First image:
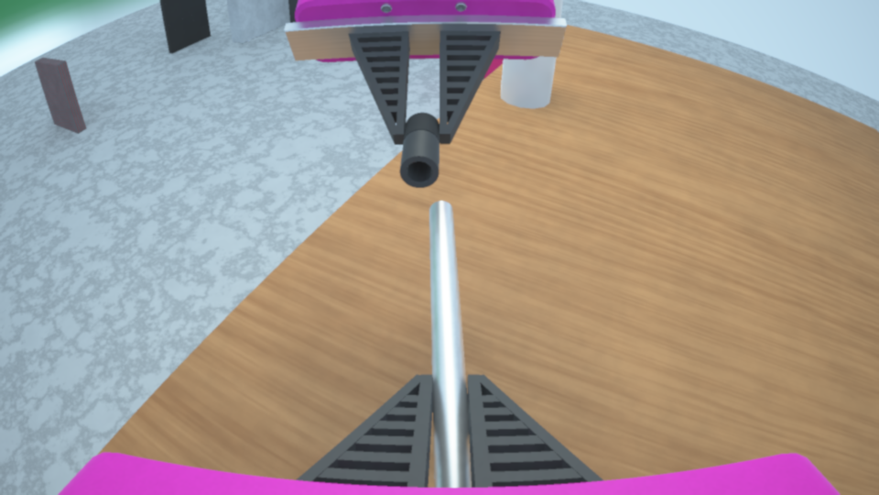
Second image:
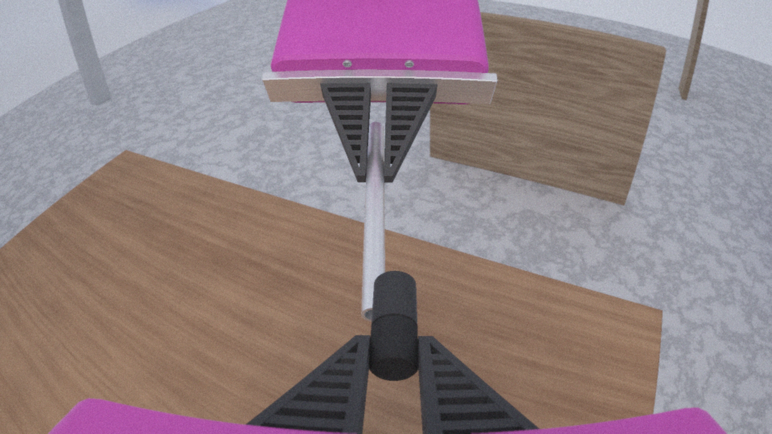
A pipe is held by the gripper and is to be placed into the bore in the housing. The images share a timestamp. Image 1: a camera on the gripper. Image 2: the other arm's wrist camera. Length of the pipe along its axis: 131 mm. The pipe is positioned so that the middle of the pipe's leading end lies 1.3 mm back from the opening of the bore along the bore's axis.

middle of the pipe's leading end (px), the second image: (373, 314)
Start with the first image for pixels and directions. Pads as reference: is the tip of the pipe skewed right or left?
left
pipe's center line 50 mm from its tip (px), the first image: (445, 301)
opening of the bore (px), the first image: (419, 172)
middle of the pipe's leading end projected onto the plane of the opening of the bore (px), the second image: (373, 317)
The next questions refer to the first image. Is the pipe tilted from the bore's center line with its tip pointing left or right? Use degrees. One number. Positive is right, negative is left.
-1.7
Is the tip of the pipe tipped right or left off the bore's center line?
left
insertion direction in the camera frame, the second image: [-0.02, 0.61, -0.79]
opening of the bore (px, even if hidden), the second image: (394, 285)
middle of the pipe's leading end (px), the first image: (441, 210)
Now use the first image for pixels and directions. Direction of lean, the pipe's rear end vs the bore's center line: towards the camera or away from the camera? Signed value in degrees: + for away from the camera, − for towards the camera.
-5.4
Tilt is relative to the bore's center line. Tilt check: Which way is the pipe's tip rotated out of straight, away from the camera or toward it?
The tip is rotated 5.4° away from the camera.
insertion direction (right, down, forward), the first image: [0.01, -0.69, 0.72]
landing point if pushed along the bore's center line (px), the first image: (441, 208)
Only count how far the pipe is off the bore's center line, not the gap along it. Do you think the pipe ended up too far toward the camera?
No
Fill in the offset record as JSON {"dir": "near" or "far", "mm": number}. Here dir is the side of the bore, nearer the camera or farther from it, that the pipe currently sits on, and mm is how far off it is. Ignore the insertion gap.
{"dir": "far", "mm": 17.0}
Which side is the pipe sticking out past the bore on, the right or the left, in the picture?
right
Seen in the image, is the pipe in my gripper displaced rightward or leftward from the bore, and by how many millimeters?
Rightward, 8.8 mm
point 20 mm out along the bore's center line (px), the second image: (395, 247)
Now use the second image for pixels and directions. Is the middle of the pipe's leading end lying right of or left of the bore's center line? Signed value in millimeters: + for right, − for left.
-7.3
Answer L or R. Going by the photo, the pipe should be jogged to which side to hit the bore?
R
